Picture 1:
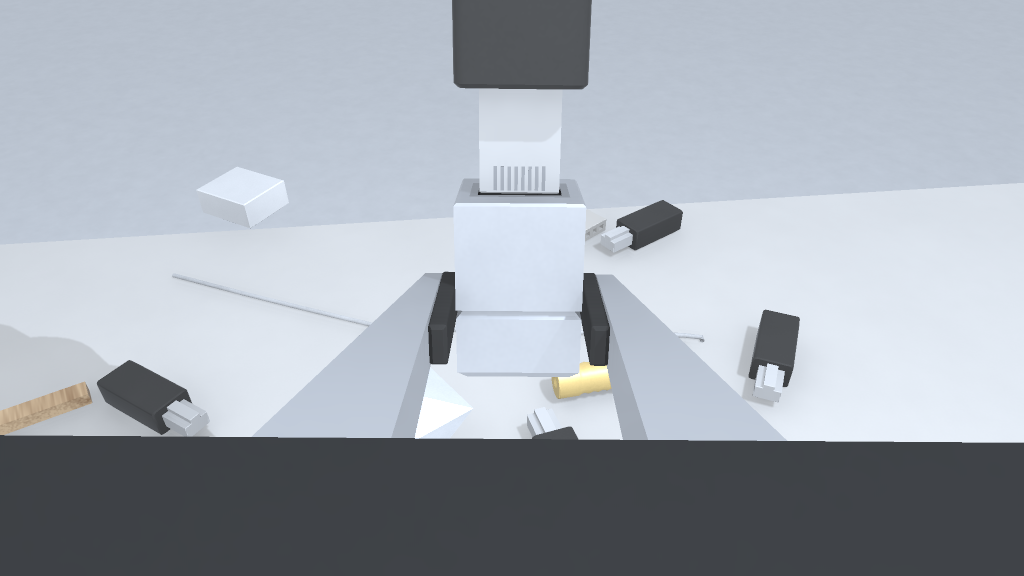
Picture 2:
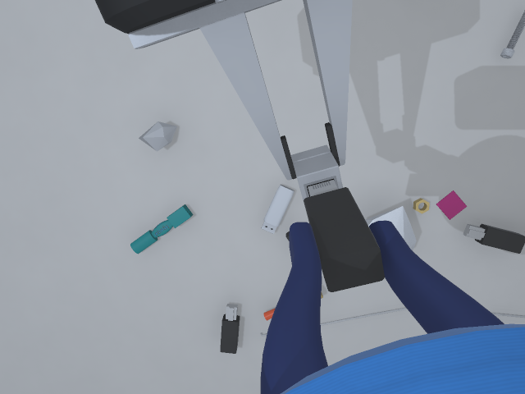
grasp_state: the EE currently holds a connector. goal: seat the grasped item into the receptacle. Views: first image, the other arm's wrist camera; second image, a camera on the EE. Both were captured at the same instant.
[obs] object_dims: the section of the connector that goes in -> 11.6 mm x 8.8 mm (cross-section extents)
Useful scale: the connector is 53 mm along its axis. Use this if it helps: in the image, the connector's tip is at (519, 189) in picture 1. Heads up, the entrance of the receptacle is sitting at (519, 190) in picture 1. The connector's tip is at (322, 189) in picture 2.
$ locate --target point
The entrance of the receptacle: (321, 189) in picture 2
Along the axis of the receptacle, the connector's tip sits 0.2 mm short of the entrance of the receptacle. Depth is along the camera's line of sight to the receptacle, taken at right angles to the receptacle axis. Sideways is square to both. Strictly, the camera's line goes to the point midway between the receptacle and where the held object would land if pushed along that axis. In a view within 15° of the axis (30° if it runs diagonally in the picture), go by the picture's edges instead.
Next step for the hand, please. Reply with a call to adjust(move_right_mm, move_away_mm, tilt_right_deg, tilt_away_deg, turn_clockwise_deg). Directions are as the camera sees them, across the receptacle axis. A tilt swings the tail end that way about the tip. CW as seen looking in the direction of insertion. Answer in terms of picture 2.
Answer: adjust(-0.1, 0.0, 0, 0, 0)
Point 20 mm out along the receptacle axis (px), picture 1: (521, 49)
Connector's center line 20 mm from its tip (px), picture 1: (521, 48)
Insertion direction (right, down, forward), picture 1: [-0.01, 0.94, 0.35]
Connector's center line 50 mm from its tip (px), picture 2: (350, 263)
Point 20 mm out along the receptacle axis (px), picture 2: (330, 212)
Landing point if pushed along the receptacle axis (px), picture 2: (321, 189)
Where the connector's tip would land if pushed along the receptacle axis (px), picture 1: (519, 190)
